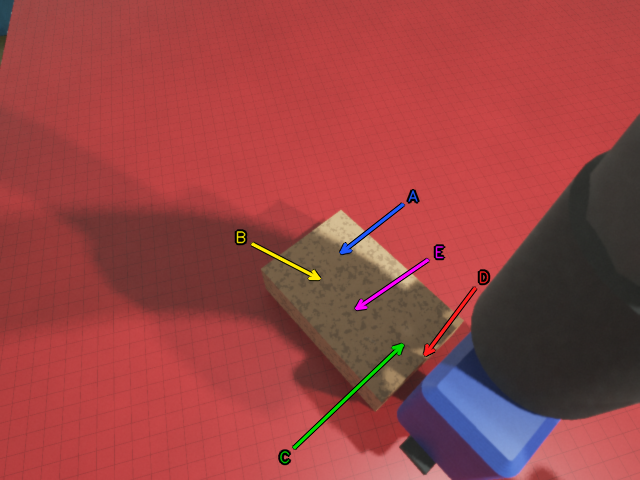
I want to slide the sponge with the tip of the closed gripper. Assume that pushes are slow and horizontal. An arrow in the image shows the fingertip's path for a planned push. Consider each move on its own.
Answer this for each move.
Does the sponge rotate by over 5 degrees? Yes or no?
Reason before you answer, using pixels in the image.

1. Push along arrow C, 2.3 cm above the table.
Center of mass: (356, 303)
Path: (294, 447) to (401, 345)
Looking along the push, its line passes 3.6 cm right of the center of mass.
Pushing on the right turns it counterclockwise.
Answer: Yes

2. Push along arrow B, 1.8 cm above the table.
Center of mass: (356, 303)
Path: (252, 244) to (318, 278)
Looking along the push, its line passes 0.1 cm left of the center of mass.
That leaves almost no lever to turn it.
Answer: No

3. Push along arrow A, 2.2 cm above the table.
Center of mass: (356, 303)
Path: (402, 204) to (341, 252)
Looking along the push, its line passes 2.8 cm right of the center of mass.
Pushing on the right turns it counterclockwise.
Answer: Yes
